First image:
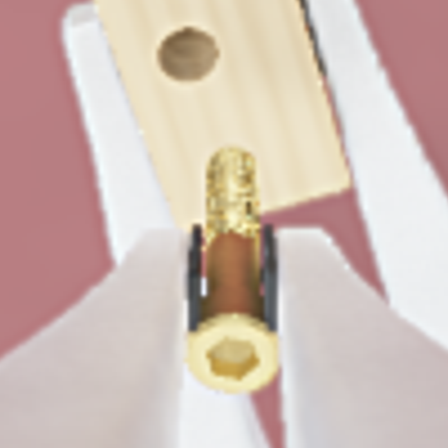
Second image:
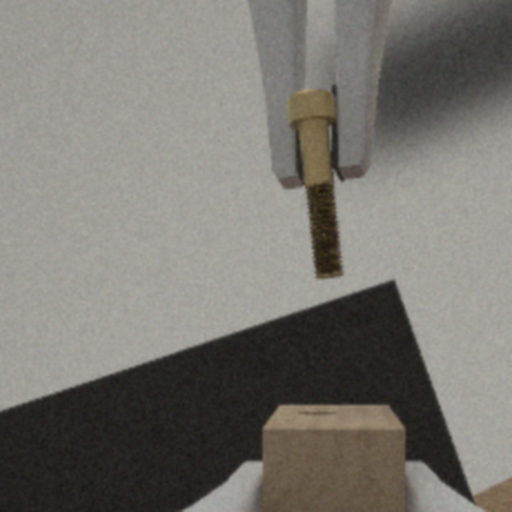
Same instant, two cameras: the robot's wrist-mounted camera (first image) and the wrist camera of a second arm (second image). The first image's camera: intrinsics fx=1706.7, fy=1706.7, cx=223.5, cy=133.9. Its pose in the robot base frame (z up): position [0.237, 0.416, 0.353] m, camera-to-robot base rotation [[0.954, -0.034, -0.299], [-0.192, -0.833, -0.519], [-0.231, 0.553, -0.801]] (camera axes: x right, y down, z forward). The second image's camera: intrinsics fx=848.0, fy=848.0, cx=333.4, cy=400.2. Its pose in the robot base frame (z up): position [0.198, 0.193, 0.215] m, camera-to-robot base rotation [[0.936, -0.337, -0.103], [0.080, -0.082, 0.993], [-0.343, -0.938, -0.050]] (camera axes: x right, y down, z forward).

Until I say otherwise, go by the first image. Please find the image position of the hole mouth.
(187, 55)
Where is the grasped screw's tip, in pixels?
(232, 167)
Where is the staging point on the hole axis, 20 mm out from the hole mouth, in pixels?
(207, 154)
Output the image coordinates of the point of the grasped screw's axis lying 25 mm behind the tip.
(232, 326)
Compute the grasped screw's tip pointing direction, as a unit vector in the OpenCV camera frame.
[0.00, -0.50, 0.87]
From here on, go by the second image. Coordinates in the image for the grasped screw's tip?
(329, 276)
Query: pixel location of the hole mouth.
(317, 413)
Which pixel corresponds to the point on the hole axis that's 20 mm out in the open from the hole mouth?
(317, 291)
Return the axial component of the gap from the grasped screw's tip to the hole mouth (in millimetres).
22.3 mm
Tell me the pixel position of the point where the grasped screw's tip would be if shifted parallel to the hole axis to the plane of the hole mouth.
(329, 413)
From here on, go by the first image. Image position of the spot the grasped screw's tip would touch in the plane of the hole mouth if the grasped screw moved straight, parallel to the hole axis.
(207, 55)
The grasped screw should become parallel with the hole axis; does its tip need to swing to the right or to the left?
Left
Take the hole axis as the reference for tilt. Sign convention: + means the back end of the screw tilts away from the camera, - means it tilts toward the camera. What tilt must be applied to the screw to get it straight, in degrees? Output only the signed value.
+2
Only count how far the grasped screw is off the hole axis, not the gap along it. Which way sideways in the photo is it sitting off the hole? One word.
right
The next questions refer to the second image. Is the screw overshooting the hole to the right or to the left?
right
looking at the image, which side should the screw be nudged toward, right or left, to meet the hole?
left
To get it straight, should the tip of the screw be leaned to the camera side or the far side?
Lean it 3° to the far side.
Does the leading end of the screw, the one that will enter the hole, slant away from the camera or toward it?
toward
